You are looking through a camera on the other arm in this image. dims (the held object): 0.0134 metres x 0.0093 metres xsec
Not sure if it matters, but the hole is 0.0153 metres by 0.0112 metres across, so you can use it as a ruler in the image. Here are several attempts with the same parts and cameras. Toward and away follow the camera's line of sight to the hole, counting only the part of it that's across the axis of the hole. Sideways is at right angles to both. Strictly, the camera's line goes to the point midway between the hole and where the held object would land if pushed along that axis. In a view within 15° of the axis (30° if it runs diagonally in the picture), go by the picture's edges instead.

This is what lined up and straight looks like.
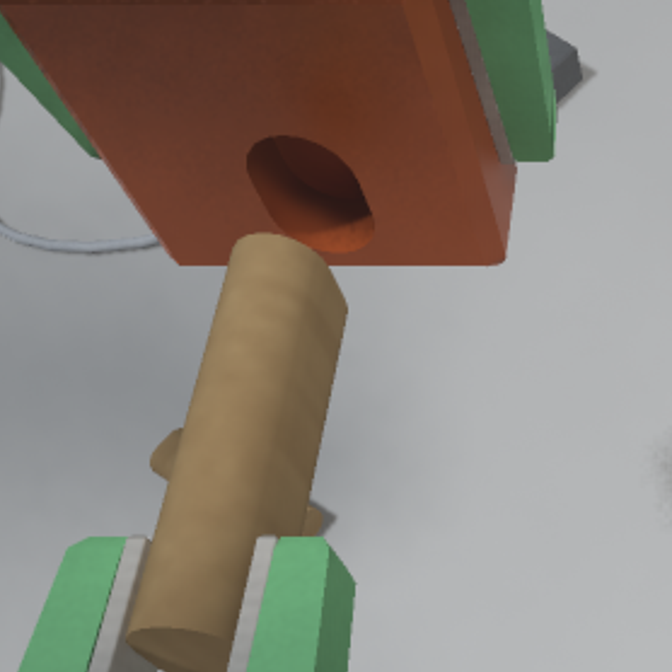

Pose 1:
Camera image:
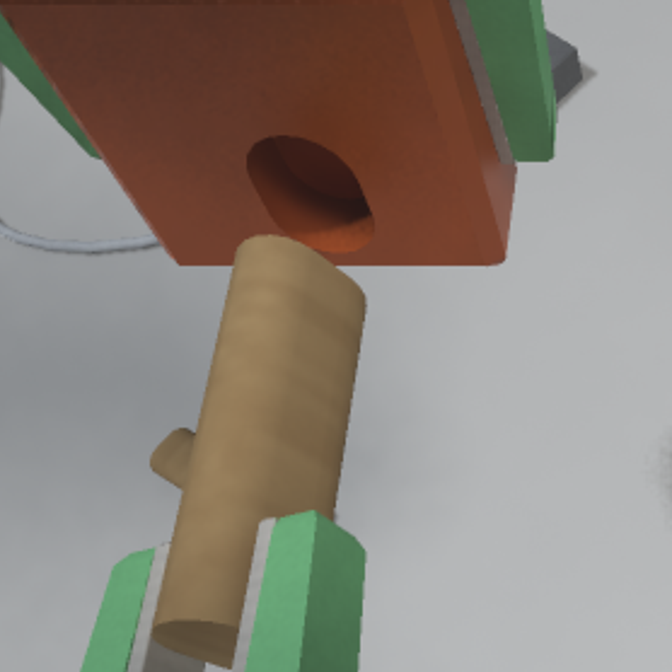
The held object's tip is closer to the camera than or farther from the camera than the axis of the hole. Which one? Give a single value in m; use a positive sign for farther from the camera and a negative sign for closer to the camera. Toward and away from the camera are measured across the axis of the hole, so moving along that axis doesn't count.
0.0017
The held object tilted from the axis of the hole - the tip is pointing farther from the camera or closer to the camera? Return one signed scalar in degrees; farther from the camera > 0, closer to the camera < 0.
0
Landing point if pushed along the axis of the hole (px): [319, 212]

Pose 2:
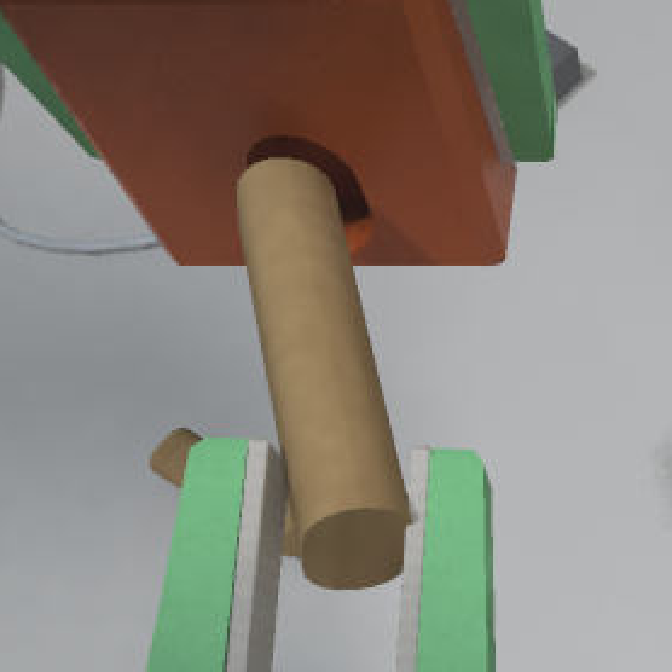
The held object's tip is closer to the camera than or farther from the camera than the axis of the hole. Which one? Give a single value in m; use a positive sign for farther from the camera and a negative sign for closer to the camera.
-0.0005
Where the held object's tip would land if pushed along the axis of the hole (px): [294, 187]

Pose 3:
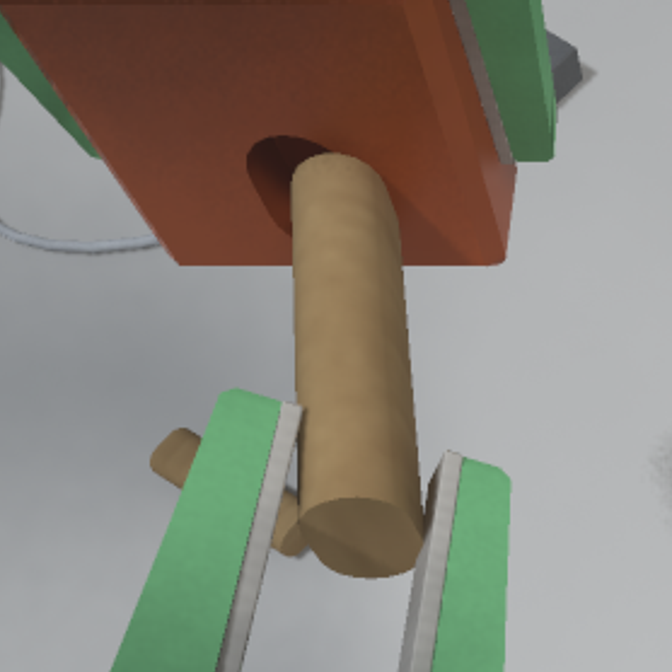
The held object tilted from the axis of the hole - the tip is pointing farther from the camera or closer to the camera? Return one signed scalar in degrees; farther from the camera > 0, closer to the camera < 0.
7
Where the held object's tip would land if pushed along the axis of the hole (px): [349, 198]

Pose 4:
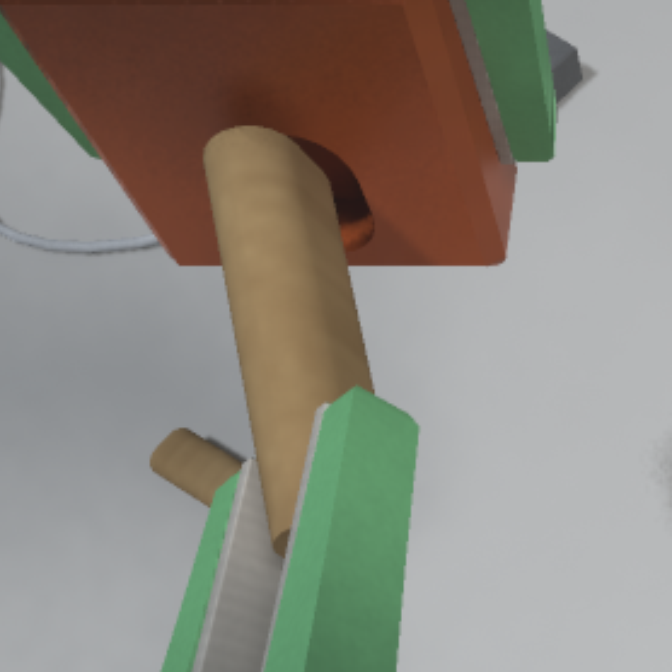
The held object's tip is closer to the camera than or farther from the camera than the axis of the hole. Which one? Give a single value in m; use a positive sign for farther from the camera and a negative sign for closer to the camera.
-0.0028
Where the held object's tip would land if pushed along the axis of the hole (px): [273, 161]

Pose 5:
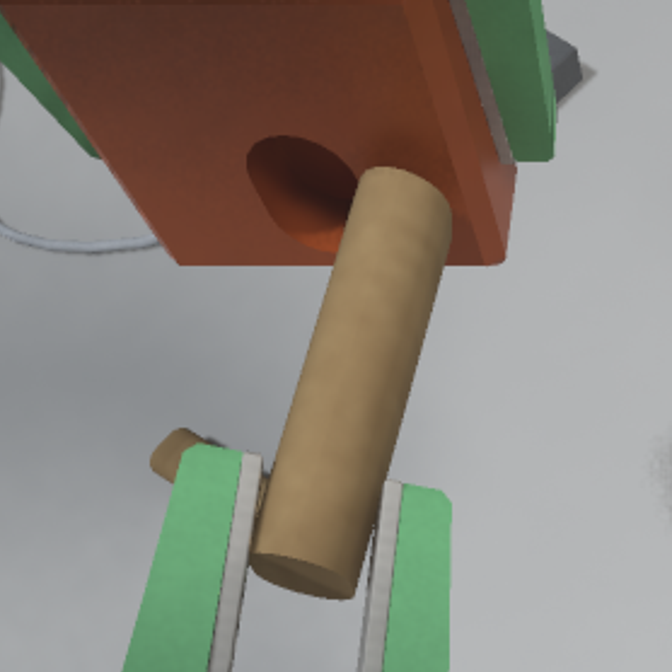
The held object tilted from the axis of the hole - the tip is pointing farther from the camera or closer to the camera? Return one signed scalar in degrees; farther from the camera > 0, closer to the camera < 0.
-12
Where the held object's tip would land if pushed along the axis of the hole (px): [409, 201]

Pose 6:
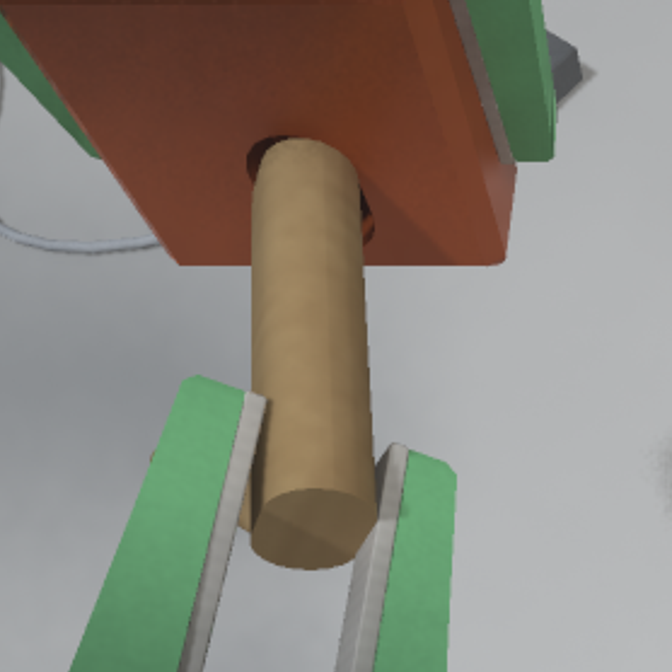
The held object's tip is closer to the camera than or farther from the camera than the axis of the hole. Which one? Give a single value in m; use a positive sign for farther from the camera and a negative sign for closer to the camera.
-0.0016
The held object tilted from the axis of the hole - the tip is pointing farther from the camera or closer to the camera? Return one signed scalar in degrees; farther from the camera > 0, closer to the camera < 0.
6
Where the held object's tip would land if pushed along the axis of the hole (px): [307, 184]

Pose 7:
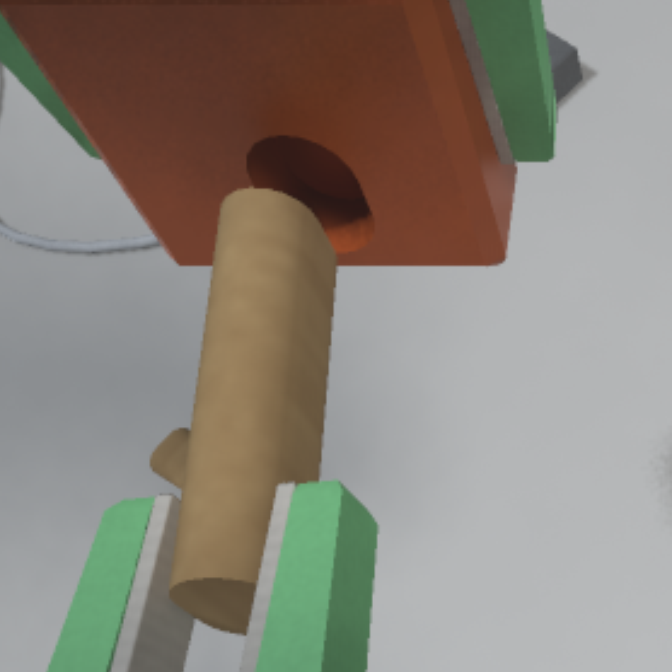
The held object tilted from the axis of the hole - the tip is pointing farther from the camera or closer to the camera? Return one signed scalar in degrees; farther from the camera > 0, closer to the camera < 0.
-1
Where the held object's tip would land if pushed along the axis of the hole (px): [292, 193]
